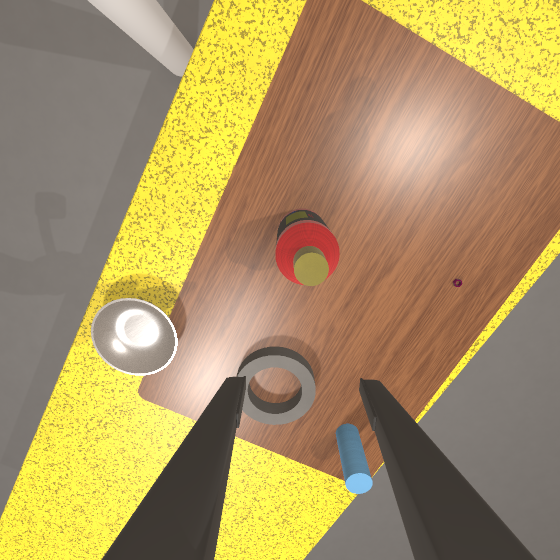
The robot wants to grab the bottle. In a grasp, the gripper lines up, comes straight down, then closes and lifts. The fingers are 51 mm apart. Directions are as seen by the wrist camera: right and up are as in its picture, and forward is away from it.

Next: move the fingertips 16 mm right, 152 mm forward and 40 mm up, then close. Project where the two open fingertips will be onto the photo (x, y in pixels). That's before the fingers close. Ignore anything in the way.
(281, 286) and (338, 287)

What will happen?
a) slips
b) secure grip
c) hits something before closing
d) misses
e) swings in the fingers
d

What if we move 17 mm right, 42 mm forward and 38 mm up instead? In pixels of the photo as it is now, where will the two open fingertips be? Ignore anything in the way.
(282, 293) and (372, 294)

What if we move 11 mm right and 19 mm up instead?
(270, 339) and (384, 342)

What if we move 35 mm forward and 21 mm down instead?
(252, 400) and (344, 402)

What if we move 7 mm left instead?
(229, 382) and (343, 384)
